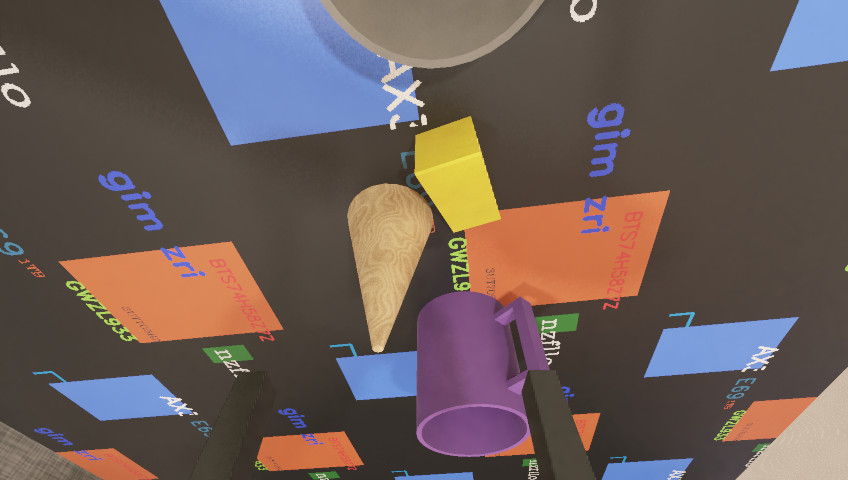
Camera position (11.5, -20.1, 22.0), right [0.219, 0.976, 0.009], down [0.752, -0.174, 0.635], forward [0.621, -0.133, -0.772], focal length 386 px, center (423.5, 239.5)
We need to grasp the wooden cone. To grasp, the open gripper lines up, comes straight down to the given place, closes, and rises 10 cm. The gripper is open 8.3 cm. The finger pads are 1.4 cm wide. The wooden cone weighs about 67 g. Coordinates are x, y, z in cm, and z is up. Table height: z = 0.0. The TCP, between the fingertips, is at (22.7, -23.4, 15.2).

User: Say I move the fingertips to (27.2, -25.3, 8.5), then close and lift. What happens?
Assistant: It's held firmly, and lifts cleanly.

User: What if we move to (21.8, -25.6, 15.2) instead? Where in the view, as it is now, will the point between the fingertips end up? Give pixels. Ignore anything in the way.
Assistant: (322, 375)

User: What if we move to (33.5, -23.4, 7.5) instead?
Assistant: (446, 360)

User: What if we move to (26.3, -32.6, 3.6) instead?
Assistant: (283, 264)

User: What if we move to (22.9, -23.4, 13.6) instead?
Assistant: (401, 346)

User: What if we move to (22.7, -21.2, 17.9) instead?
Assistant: (474, 464)

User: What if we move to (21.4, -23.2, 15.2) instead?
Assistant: (391, 359)

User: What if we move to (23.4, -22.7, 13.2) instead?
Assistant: (421, 341)

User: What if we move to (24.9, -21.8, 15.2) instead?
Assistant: (458, 408)
